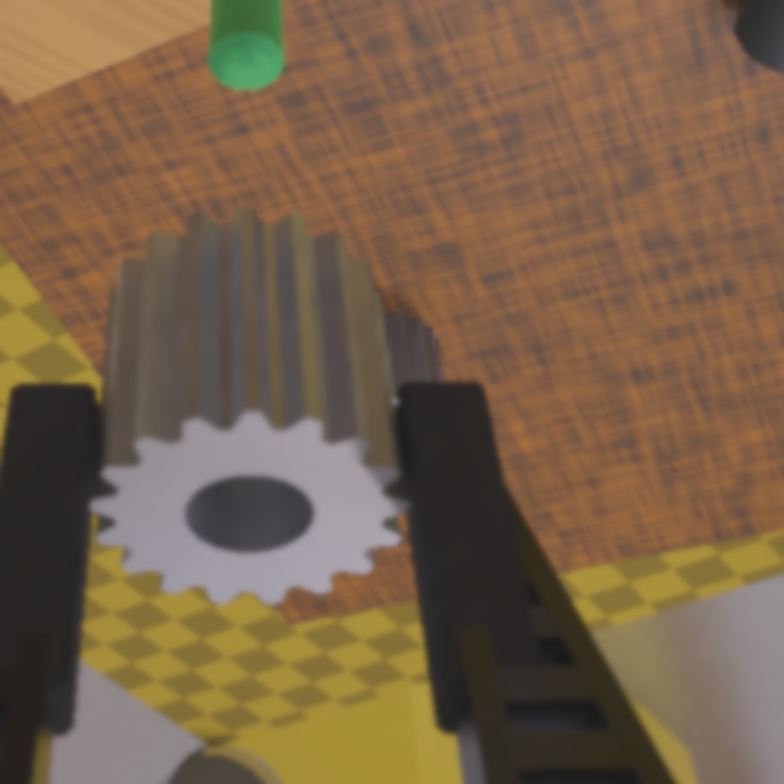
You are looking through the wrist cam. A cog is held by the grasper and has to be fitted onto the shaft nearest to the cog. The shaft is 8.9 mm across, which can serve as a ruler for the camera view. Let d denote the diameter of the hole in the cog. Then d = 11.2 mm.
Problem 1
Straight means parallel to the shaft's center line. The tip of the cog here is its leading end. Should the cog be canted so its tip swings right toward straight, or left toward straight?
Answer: Right
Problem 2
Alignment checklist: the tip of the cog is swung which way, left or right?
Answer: left
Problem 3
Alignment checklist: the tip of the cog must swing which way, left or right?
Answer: right
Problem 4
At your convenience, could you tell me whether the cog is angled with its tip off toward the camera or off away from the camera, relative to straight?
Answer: Away
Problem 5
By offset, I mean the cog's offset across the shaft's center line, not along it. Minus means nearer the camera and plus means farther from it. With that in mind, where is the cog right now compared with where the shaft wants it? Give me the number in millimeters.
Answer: +6.7 mm
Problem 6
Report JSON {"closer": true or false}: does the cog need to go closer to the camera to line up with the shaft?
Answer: {"closer": true}
